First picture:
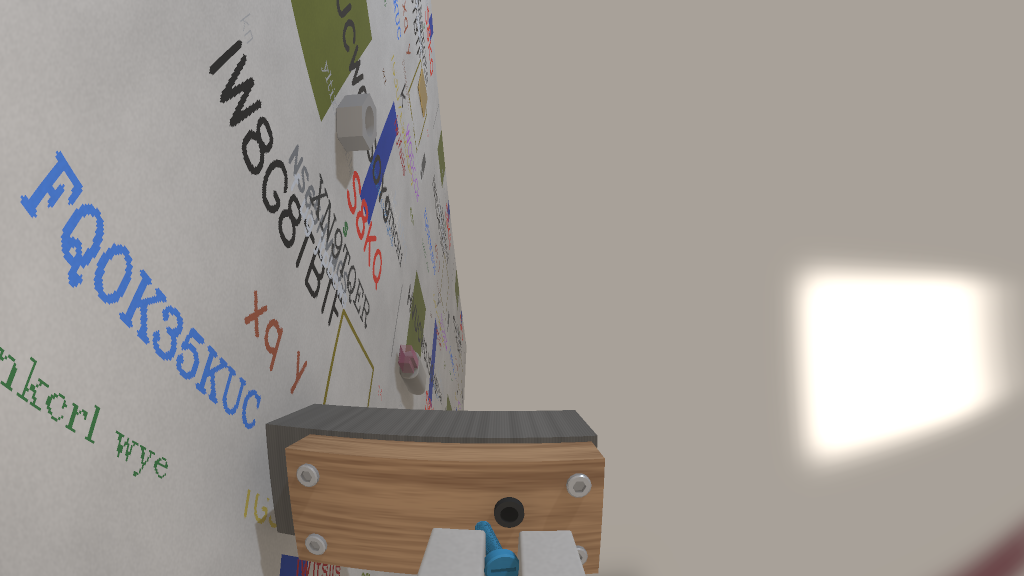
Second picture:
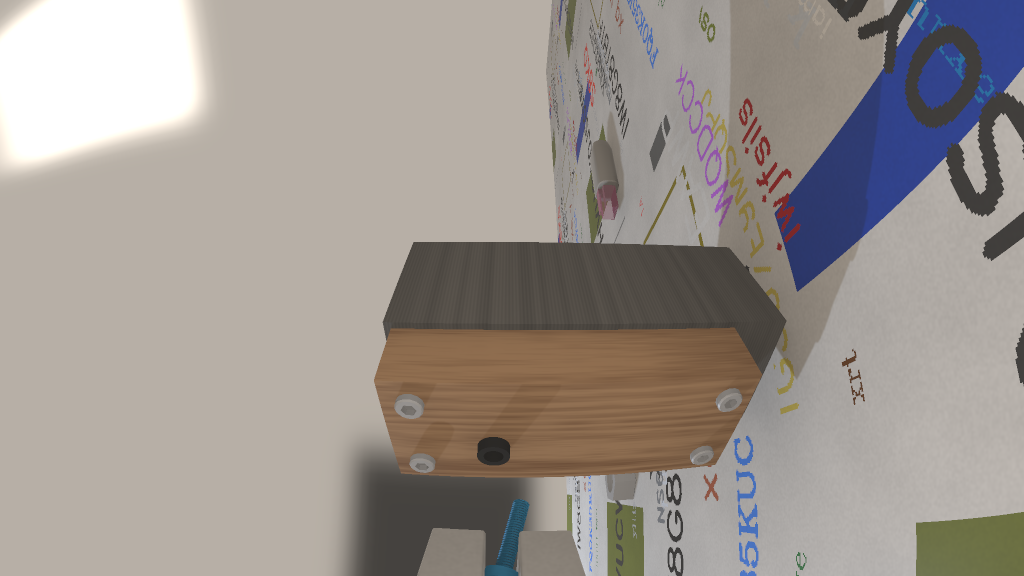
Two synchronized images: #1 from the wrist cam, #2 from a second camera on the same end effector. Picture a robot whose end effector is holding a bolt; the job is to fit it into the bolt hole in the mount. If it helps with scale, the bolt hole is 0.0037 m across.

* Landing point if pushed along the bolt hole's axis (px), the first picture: [484, 508]
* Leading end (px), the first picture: [482, 527]
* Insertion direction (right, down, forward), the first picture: [-0.02, 0.08, 1.00]
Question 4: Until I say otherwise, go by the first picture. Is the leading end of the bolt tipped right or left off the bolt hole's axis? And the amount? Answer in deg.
Left, 13 degrees
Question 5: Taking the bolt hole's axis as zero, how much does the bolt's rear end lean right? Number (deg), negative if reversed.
13
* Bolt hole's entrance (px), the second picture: [493, 456]
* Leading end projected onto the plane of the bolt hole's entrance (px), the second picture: [520, 461]
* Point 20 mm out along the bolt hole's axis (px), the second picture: [491, 554]
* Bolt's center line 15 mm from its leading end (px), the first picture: [502, 567]
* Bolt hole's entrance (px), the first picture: [509, 514]
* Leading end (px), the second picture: [521, 503]
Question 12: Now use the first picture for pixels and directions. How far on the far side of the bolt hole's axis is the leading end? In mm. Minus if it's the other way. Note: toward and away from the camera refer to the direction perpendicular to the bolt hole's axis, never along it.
-1.4
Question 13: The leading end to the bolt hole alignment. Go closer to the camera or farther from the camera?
Farther
